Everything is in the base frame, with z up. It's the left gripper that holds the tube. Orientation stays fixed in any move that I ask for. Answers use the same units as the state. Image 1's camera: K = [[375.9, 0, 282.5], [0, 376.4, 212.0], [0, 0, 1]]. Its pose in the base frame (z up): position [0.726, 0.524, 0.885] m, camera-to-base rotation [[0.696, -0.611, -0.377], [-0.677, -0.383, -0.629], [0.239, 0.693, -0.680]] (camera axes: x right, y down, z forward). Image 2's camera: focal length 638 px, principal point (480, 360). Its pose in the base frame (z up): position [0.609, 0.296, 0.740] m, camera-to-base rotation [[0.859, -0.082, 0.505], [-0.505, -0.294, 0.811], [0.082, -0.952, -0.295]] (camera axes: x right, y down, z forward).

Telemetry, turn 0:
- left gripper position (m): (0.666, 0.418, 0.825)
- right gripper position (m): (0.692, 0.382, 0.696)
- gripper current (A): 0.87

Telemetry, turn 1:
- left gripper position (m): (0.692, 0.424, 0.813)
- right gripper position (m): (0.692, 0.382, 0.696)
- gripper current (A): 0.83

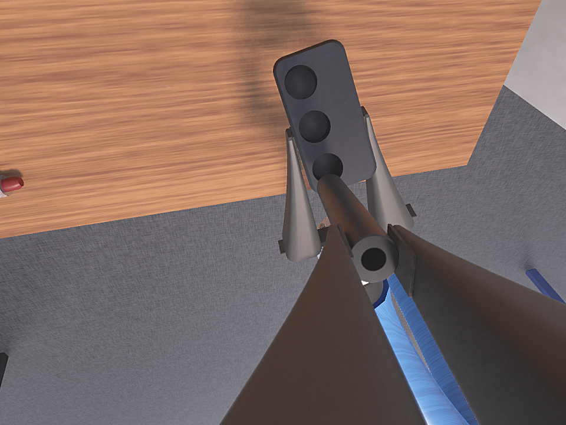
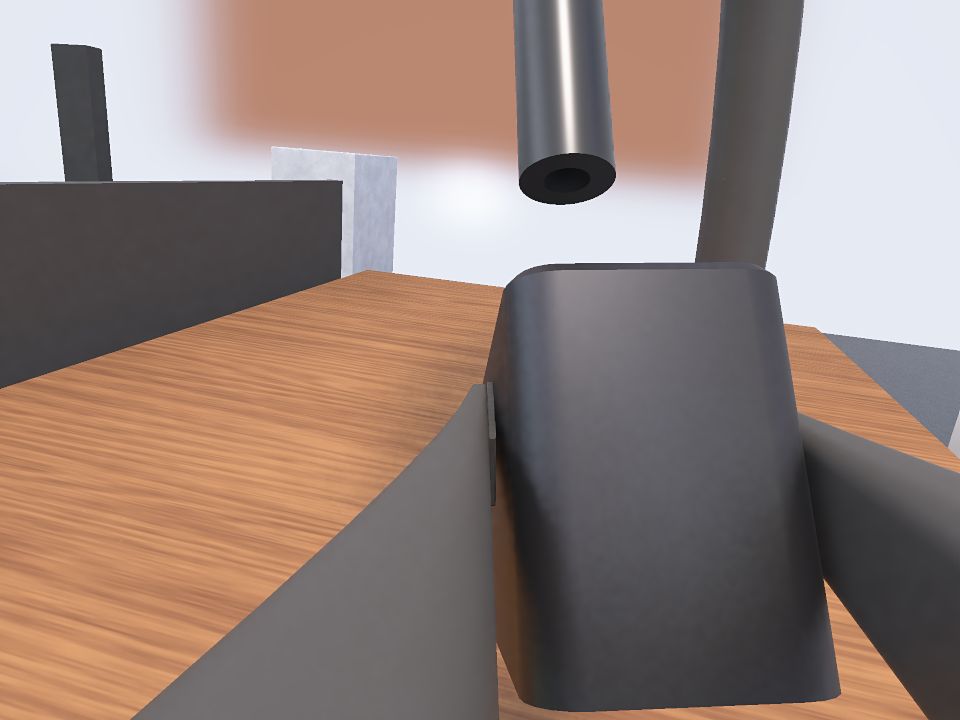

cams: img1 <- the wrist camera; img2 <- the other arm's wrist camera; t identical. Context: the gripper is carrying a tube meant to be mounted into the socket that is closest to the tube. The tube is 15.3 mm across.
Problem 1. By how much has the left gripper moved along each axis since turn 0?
(0.026, 0.006, -0.012)
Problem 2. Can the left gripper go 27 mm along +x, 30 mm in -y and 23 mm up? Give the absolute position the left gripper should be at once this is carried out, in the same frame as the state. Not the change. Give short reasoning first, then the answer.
Now at (0.692, 0.424, 0.813)
Move by (0.027, -0.030, 0.023)
x: 0.692 + 0.027 = 0.719
y: 0.424 - 0.030 = 0.394
z: 0.813 + 0.023 = 0.836
Answer: (0.719, 0.394, 0.836)
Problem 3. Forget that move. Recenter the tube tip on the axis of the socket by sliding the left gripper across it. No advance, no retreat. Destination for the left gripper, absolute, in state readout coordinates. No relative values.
(0.697, 0.428, 0.809)
